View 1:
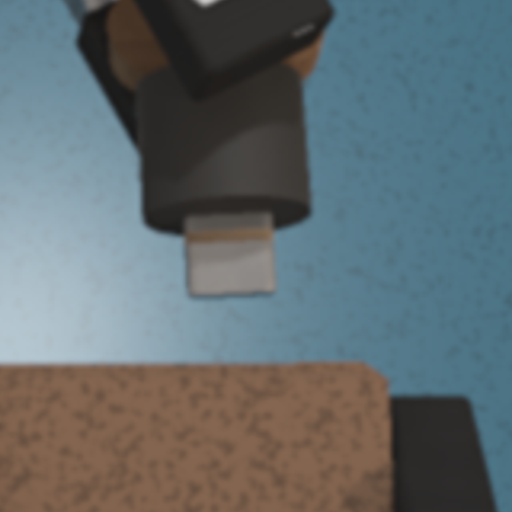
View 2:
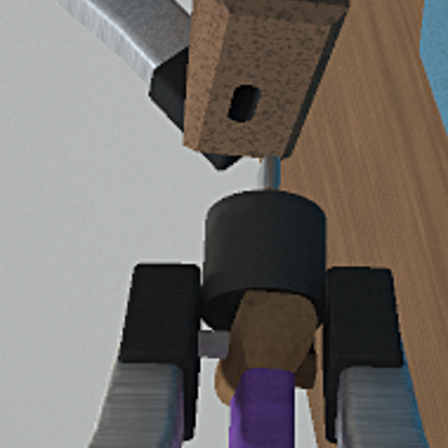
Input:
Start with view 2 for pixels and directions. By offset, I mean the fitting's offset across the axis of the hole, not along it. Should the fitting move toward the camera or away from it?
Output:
toward
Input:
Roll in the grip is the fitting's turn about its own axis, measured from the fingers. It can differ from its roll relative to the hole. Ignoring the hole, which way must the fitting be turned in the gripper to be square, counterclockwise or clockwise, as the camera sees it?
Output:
It must be turned counterclockwise in the gripper.
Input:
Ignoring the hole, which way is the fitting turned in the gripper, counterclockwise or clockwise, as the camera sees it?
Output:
It's turned clockwise in the gripper.
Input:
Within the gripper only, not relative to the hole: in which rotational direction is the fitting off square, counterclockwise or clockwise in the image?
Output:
Clockwise
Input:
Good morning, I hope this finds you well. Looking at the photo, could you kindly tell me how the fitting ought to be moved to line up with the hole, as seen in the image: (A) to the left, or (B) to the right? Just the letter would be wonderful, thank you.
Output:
A
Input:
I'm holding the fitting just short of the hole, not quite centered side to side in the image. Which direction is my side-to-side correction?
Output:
Leftward.
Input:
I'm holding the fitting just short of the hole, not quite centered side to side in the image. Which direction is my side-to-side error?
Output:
Rightward.
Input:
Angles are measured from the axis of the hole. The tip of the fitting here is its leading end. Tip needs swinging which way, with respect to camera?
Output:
Toward the camera.
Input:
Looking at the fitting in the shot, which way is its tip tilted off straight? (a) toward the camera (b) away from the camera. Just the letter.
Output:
b
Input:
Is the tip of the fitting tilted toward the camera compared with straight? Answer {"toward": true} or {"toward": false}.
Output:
{"toward": false}
